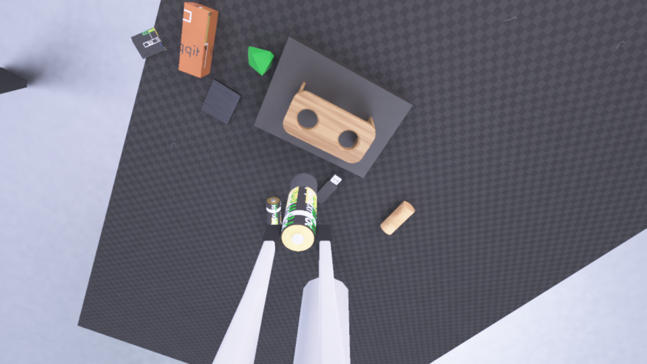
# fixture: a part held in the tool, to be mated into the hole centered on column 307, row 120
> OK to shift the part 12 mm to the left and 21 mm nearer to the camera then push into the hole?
No. Swing the part's rear end 5° further from the camera, pivoting on its tip. Then make that move, and guide it straight in.

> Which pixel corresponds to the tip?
(304, 184)

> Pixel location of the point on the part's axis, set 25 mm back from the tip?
(302, 200)

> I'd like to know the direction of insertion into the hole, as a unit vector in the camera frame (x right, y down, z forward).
[0.06, -0.52, 0.85]

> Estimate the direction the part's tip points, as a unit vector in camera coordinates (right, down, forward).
[0.00, -0.45, 0.89]

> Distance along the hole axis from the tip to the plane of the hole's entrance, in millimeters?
Hard to tell at this size: about 64 to 96 mm. A closer look would settle it.

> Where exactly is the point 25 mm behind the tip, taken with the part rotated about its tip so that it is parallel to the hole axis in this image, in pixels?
(300, 202)

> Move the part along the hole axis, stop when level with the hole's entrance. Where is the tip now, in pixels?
(313, 141)
